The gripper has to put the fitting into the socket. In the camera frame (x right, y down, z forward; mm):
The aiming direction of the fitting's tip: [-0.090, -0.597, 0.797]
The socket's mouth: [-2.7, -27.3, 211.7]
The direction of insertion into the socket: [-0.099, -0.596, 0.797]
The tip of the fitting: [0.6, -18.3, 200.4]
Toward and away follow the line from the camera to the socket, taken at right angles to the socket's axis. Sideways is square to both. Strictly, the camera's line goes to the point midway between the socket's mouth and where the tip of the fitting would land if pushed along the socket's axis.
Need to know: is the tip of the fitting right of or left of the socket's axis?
Right

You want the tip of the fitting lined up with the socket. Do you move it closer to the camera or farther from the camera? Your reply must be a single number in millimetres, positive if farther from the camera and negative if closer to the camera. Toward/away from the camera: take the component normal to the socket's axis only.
-1

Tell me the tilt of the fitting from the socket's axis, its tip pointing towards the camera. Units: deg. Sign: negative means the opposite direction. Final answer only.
0
